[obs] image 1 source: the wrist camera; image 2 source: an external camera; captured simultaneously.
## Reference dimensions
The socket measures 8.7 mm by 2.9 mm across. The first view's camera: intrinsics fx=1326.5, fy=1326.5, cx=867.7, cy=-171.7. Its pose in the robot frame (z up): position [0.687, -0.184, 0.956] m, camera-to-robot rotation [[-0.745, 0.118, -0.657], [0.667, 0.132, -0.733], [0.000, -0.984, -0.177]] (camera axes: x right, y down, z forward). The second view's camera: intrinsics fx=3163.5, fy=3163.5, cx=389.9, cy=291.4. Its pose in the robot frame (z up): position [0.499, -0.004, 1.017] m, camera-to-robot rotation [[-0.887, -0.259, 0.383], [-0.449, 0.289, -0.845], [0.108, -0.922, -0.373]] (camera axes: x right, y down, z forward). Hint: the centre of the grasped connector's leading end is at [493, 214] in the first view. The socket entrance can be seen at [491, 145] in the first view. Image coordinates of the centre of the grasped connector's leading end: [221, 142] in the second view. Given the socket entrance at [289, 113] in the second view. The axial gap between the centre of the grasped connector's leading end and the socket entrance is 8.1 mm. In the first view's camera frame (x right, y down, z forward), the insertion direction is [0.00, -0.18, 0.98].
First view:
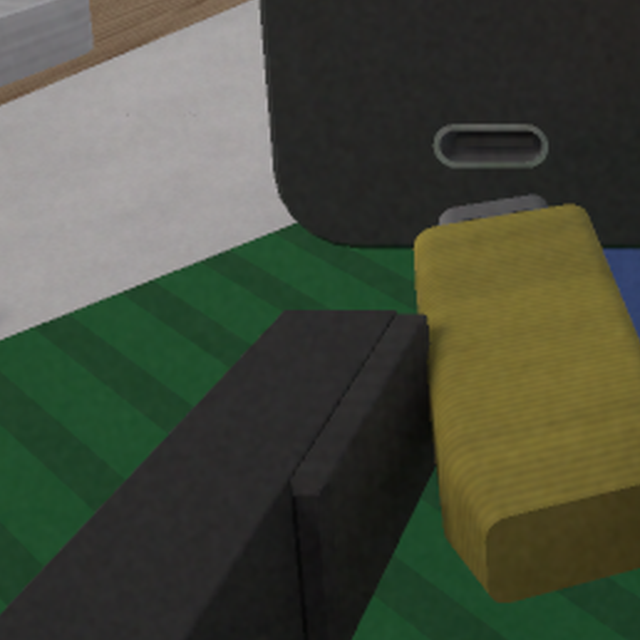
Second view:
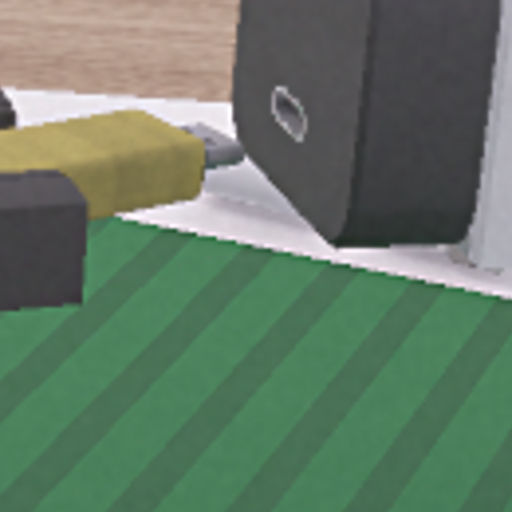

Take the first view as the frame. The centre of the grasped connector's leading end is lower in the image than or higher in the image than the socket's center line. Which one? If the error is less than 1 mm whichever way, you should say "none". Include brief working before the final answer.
Tip at [493, 214], socket at [491, 145]
Gap along the axis ≈ 8.1 mm
Pushed straight in, it lands at [520, 170]
Its miss has a component of 24.4 px toward the bottom of the picture
Scale that way ≈ 11.12 px/mm
Offset = 24.4 / 11.12 = 2.2 mm
Answer: Lower
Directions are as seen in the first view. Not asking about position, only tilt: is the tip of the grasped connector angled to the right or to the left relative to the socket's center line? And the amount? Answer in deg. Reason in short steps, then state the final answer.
Tip at [493, 214]
30 mm back along its center line: [549, 432]
If it were straight, that would be at [345, 460]
The difference has a component of 192.8 px to the right
At about 17.46 px/mm, that's 192.8 / 17.46 = 11.0 mm
Its rear end leans asin(11.0 / 30) = 22° that way, so its tip points to the left
Answer: Left, 22°
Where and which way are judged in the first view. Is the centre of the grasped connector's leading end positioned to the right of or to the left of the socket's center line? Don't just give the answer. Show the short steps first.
Tip at [493, 214], socket at [491, 145]
Gap along the axis ≈ 8.1 mm
Pushed straight in, it lands at [520, 170]
Its miss has a component of 27.7 px to the right
Scale that way ≈ 11.81 px/mm
Offset = 27.7 / 11.81 = 2.3 mm
Answer: Right
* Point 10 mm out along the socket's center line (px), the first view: [454, 199]
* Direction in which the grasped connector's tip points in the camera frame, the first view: [-0.37, -0.15, 0.92]
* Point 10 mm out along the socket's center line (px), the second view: [198, 115]
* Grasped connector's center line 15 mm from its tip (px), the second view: [106, 164]
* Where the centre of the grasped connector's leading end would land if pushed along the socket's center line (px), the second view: [294, 140]
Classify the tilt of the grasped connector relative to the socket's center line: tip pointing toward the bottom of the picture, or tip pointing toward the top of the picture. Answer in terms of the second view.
Up
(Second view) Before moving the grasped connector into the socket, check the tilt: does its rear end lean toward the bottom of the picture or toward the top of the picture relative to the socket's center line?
Down
